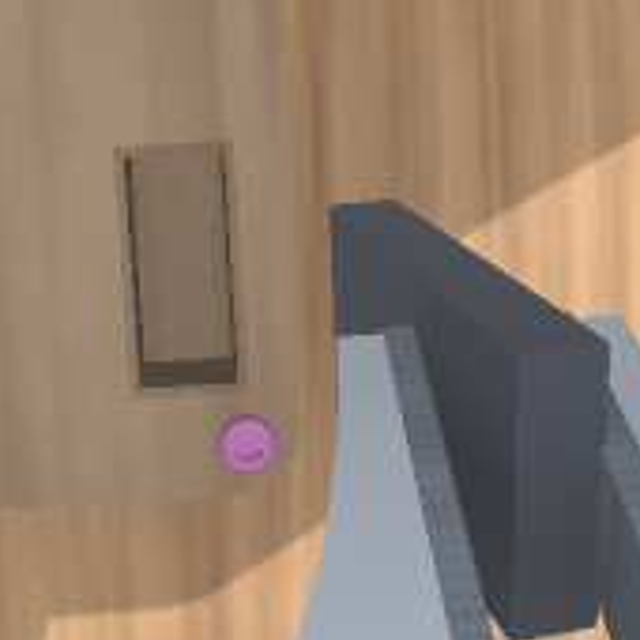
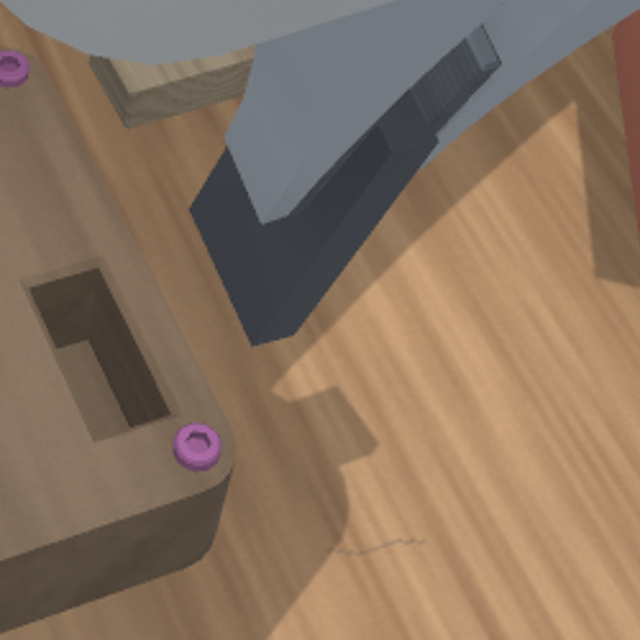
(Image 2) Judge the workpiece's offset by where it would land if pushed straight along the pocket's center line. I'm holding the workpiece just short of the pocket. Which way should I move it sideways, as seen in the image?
Left.
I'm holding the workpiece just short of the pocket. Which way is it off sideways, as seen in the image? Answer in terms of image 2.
Right.
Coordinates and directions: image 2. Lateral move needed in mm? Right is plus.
-16.0 mm
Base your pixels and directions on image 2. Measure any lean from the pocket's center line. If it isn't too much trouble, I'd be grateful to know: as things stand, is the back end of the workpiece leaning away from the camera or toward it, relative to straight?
Toward
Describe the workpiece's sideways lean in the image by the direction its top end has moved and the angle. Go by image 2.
Right, 12°
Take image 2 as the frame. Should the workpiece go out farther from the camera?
No
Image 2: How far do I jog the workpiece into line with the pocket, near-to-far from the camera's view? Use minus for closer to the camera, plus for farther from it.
-6.7 mm
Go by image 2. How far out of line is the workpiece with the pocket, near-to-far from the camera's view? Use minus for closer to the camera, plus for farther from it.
+6.7 mm
